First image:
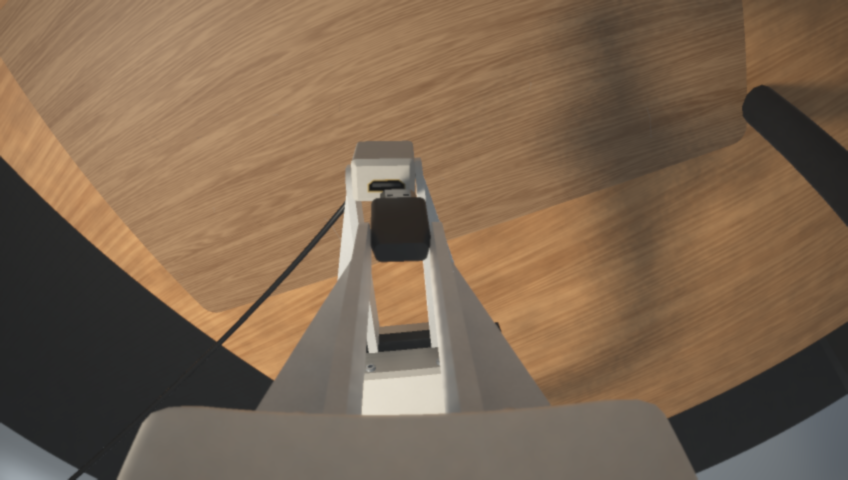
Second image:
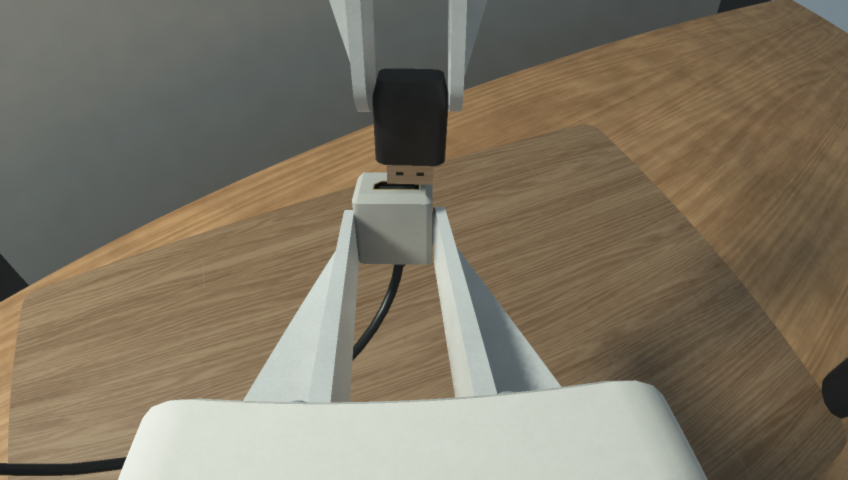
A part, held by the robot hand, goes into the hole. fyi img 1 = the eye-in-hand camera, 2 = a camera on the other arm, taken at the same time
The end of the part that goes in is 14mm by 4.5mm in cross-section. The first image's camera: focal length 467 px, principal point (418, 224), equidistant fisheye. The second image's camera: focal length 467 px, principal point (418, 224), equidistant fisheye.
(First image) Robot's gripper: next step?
Swing the part's tail end 2° to the left and 9° toward the viewer, pivoting on its tip. Move the part 5 mm to the left and 2 mm toward the viewer. Then guide it straight in.
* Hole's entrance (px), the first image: (386, 185)
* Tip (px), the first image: (397, 194)
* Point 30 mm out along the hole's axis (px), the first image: (384, 219)
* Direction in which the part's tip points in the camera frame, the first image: [-0.07, -0.59, 0.81]
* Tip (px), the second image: (410, 180)
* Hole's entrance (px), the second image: (396, 185)
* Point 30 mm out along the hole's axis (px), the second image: (393, 96)
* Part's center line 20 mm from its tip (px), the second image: (410, 125)
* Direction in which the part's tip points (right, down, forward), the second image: [-0.01, 0.71, 0.71]
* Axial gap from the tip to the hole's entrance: 3 mm
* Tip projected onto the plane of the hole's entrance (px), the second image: (410, 189)
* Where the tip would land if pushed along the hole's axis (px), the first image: (397, 190)
